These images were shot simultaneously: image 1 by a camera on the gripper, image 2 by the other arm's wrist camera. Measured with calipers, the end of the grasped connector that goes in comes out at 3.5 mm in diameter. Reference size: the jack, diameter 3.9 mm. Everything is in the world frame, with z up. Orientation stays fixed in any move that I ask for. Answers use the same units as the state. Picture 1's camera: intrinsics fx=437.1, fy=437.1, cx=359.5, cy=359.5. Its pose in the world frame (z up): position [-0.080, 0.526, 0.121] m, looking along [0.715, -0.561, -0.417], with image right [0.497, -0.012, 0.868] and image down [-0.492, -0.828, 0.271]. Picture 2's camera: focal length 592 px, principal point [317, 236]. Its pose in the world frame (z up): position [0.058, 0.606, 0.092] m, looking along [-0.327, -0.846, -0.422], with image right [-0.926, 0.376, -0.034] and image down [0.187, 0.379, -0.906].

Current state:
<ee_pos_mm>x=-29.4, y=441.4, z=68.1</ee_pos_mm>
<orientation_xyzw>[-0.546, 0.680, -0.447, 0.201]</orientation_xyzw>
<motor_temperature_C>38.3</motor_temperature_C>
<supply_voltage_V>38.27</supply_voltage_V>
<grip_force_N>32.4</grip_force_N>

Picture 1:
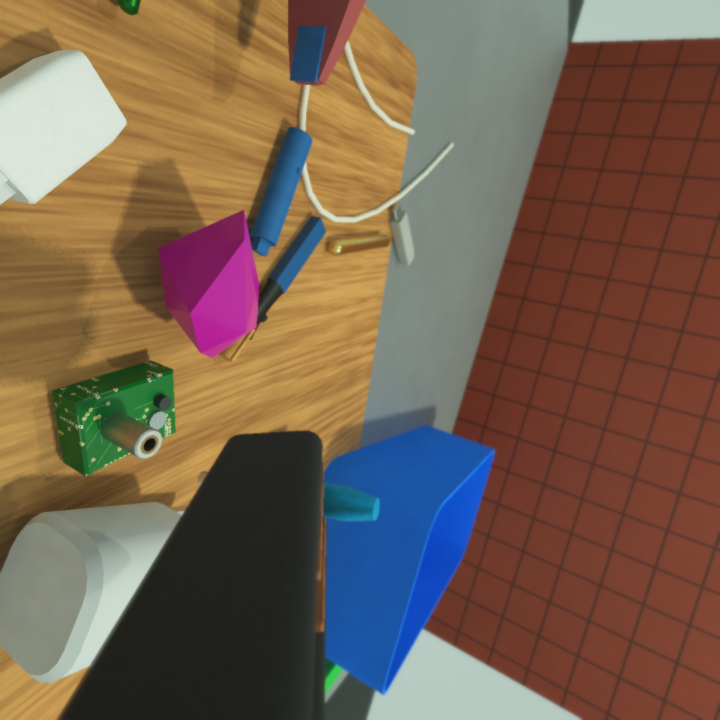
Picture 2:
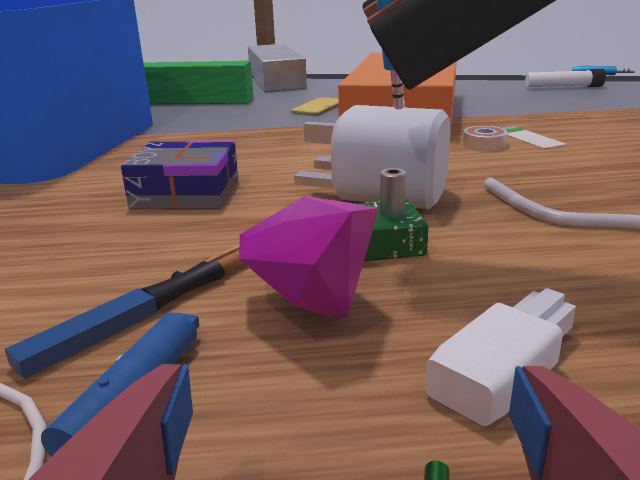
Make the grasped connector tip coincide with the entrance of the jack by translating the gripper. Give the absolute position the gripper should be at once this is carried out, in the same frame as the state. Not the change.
x=-27.8, y=441.2, z=46.8
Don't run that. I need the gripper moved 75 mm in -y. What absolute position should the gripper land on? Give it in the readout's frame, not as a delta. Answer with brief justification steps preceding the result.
Now at x=-29.4, y=441.4, z=68.1
Move by x=0.0, y=-75.0, z=0.0
x: -29.4 + 0.0 = -29.4
y: 441.4 - 75.0 = 366.4
z: 68.1 + 0.0 = 68.1
Answer: x=-29.4, y=366.4, z=68.1
